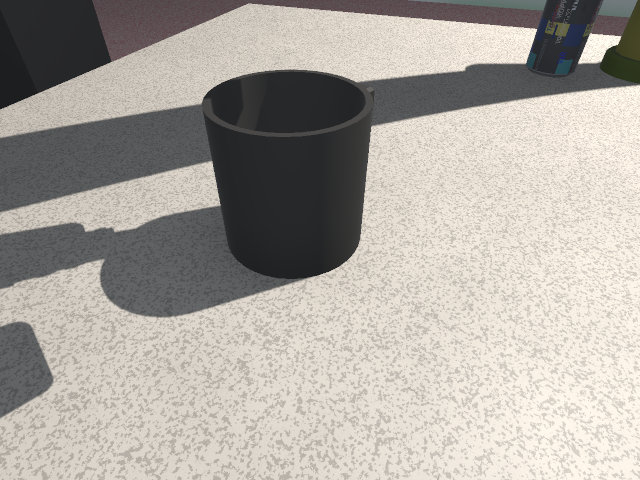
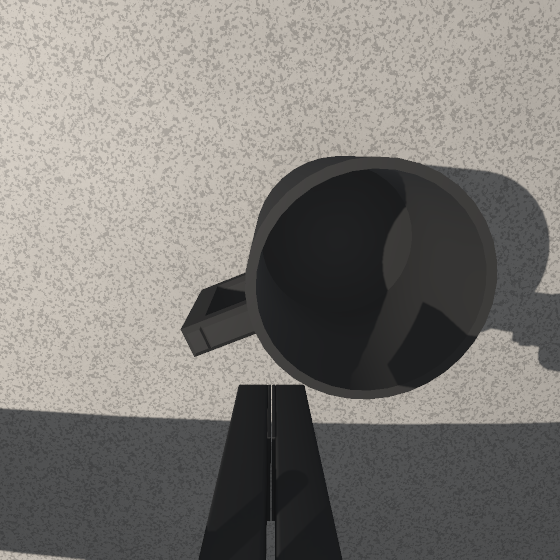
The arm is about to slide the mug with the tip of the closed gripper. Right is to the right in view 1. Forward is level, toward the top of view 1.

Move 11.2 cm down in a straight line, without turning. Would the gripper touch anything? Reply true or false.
true
